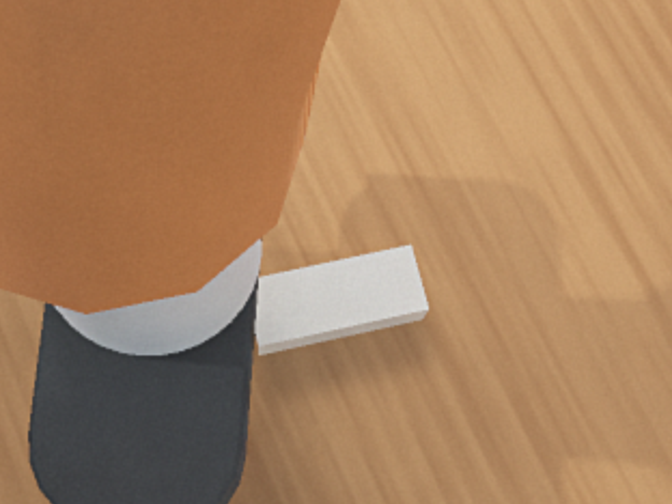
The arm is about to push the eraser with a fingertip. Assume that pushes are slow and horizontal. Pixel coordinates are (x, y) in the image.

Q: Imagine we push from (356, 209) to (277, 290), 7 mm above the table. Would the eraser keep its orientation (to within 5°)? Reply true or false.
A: false
